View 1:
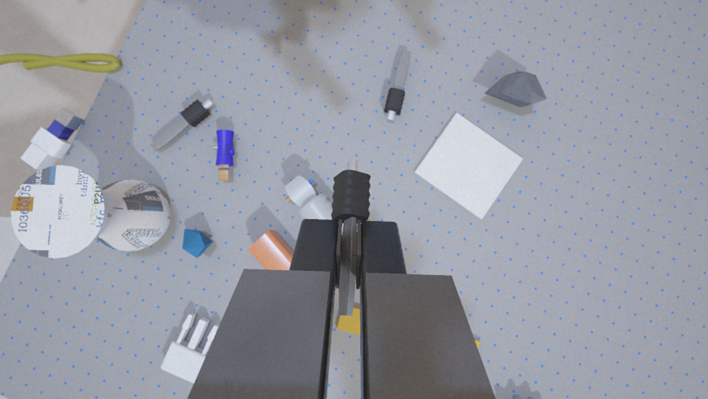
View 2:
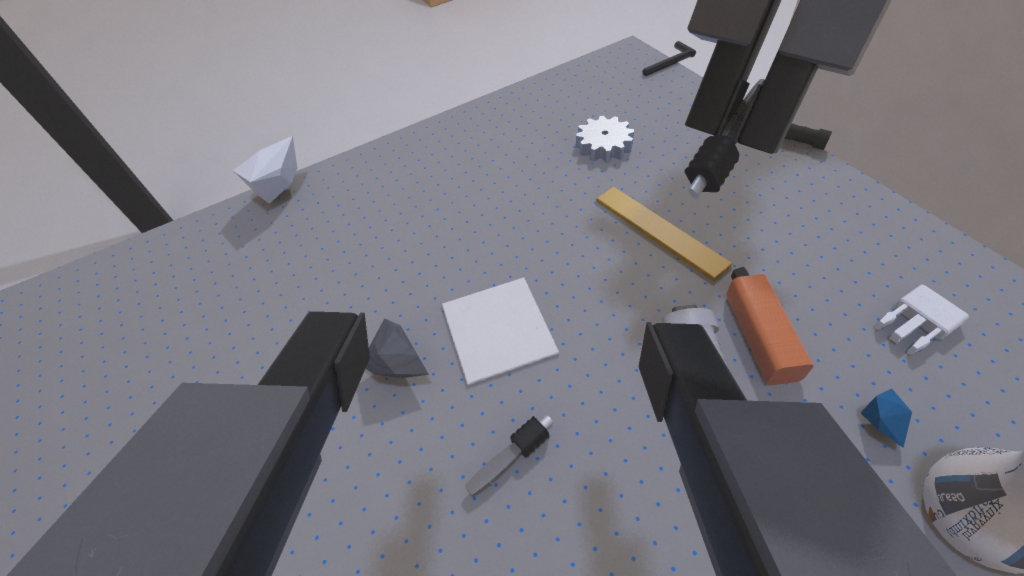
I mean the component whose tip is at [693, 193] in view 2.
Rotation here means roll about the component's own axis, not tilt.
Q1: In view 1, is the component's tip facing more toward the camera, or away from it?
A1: Away
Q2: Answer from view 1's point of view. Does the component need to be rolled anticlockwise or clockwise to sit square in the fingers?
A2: Anticlockwise
